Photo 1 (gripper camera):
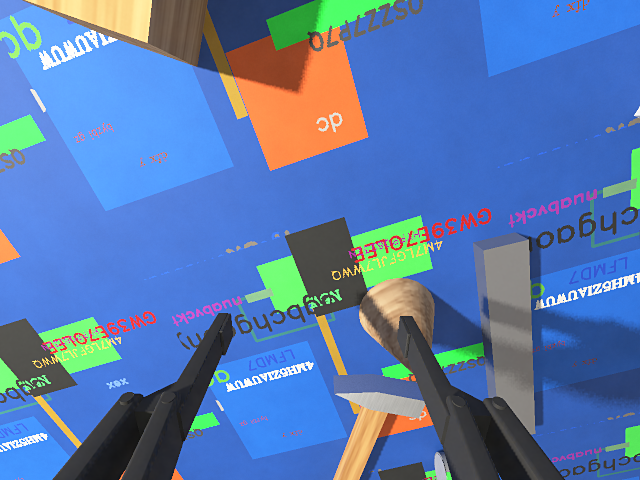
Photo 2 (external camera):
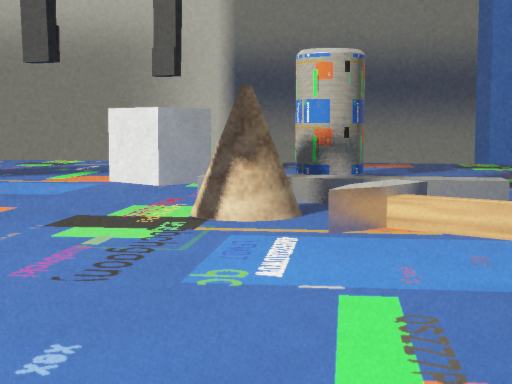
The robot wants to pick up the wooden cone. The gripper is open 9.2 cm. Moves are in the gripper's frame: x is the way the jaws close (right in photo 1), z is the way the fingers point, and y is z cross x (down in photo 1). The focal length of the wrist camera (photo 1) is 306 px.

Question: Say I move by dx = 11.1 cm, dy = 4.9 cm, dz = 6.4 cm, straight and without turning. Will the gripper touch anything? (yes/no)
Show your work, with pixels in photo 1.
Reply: Path of the gripper's tip: [315, 325] to [452, 330]
Height above the table: 7.7 cm to 1.3 cm
After 11.5 cm, a finger hits the wooden cone at [376, 331].
Answer: yes

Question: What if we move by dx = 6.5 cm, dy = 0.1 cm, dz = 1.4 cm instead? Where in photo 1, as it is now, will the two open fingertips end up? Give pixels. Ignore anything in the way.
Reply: [347, 314] and [500, 316]

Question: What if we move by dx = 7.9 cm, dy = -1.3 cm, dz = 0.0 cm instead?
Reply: [376, 307] and [544, 309]

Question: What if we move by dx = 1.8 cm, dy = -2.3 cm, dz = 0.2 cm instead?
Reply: [264, 285] and [435, 288]

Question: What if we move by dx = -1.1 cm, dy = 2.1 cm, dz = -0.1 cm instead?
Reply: [215, 355] and [375, 358]

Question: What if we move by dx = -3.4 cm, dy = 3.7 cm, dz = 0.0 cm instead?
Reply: [179, 376] and [334, 378]

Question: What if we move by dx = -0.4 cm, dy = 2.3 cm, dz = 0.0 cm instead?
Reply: [228, 357] and [386, 359]

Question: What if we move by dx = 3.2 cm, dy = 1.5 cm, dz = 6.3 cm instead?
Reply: [297, 291] and [417, 293]

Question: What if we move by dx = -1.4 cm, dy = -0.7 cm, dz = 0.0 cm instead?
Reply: [204, 313] and [373, 315]
